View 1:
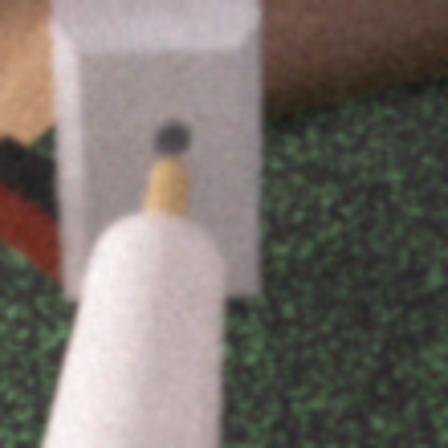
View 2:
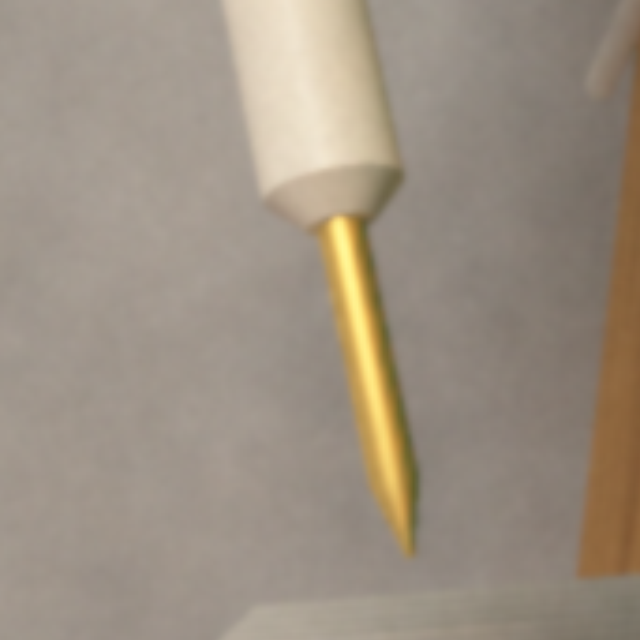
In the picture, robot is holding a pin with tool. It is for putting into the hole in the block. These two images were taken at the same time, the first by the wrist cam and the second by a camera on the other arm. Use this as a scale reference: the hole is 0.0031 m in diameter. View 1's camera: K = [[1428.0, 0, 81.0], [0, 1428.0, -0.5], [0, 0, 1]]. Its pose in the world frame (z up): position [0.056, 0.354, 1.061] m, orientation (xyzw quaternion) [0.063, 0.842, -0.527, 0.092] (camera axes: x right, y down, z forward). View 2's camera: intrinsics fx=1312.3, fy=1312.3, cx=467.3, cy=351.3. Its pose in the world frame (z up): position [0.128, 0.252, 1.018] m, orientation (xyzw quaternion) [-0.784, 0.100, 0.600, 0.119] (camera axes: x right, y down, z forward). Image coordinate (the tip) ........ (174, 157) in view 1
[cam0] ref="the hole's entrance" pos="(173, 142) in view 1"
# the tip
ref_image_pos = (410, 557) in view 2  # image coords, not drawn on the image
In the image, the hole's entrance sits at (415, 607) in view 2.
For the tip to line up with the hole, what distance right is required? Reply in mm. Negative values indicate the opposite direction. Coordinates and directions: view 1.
0.1
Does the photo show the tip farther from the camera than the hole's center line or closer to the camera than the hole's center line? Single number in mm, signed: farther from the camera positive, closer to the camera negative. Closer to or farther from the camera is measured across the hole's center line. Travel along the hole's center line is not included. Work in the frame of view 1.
0.0
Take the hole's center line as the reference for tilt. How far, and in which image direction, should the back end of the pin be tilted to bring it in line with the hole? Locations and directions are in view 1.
5.0° to the right
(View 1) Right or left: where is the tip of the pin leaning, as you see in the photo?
right
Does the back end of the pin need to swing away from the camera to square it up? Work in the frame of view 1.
Yes
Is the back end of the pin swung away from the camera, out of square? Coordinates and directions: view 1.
No
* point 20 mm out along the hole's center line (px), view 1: (190, 286)
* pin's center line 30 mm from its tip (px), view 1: (147, 348)
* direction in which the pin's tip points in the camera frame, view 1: [0.11, -0.24, 0.96]
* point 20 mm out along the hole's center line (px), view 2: (387, 251)
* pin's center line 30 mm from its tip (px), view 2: (301, 35)
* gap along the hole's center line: 2.6 mm
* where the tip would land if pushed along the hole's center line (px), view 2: (414, 607)
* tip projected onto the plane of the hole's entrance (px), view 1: (172, 141)
